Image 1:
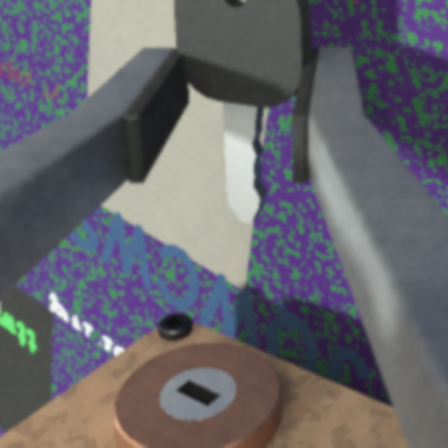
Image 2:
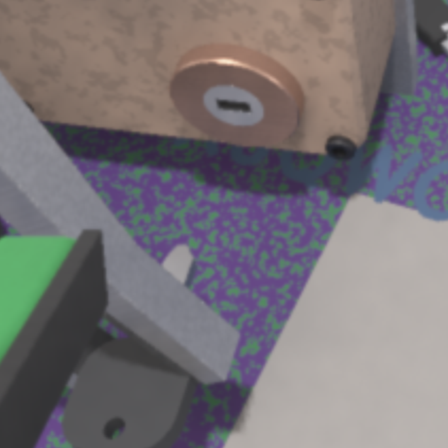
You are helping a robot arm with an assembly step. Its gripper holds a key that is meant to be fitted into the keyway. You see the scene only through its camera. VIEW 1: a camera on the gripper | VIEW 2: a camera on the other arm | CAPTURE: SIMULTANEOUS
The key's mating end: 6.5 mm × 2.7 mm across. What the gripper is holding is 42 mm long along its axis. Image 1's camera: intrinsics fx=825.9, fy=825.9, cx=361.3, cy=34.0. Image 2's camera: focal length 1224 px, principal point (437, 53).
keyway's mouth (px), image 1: (198, 392)
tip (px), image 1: (249, 218)
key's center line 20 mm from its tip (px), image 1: (244, 104)
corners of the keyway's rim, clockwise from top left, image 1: (175, 390), (189, 379), (221, 394), (207, 407)
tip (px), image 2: (184, 248)
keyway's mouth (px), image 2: (233, 105)
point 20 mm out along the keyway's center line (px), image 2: (204, 185)
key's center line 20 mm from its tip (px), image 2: (151, 340)
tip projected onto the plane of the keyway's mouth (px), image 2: (226, 136)
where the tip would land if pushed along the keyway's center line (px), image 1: (255, 364)
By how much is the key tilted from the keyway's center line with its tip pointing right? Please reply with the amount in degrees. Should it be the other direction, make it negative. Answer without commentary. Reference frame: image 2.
0
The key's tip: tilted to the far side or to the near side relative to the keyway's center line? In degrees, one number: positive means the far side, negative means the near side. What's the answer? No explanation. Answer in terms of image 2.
0
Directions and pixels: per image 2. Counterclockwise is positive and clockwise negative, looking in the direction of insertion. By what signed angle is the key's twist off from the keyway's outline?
+11°
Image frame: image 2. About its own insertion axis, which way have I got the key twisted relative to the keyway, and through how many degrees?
Counterclockwise, through 11 degrees.
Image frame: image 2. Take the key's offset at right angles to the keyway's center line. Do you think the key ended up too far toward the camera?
No
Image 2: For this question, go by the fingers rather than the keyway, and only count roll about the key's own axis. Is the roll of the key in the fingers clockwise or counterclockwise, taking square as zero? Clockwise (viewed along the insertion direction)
clockwise
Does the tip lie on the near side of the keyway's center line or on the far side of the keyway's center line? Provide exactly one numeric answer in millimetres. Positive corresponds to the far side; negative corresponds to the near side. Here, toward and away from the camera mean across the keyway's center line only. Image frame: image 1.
5.4
